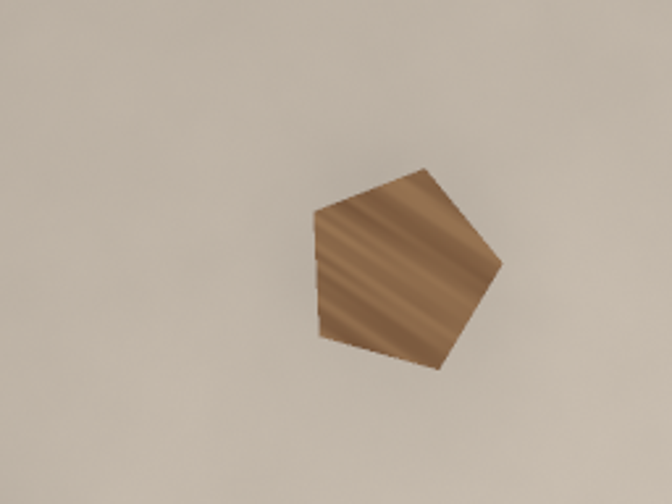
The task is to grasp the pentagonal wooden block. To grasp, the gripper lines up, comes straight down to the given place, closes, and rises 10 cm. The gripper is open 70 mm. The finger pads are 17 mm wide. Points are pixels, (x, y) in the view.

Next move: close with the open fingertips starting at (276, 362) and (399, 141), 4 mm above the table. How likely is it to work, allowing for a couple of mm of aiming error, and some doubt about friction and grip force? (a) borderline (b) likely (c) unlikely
b
